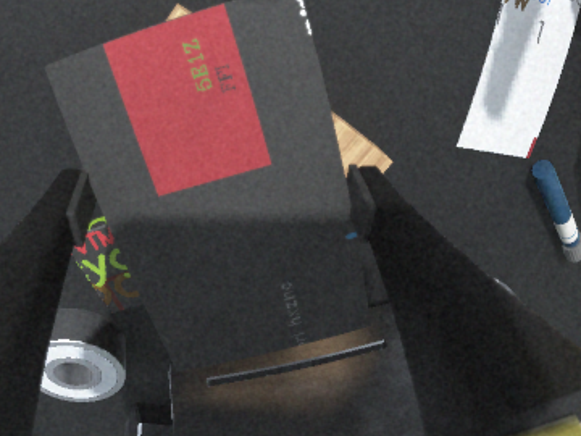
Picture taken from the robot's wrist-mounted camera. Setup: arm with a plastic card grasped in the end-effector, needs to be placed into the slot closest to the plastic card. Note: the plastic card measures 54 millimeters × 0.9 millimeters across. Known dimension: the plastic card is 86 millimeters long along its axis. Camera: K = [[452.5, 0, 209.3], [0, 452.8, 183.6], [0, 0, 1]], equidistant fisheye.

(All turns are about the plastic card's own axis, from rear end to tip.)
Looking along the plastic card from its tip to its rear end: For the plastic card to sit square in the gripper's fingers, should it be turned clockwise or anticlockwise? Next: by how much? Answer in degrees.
clockwise, 2 degrees
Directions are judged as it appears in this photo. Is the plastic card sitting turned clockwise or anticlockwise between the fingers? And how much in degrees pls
clockwise, 2 degrees
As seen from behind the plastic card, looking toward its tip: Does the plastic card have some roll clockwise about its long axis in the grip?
yes
